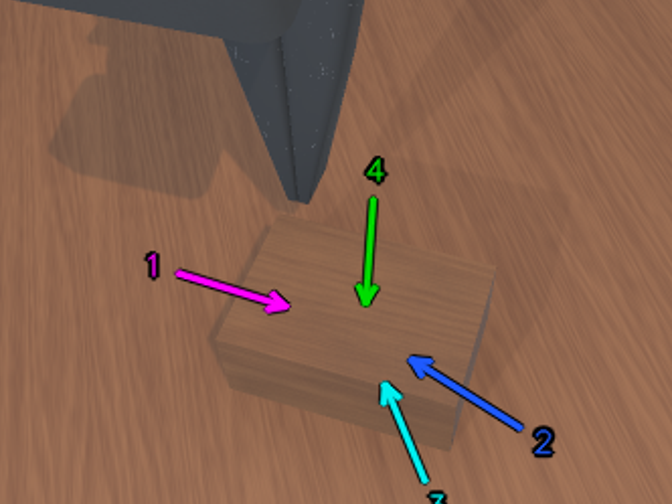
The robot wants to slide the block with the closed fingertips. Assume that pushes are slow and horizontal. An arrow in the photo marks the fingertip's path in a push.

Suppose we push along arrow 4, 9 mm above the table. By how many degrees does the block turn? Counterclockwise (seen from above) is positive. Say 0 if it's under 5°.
0
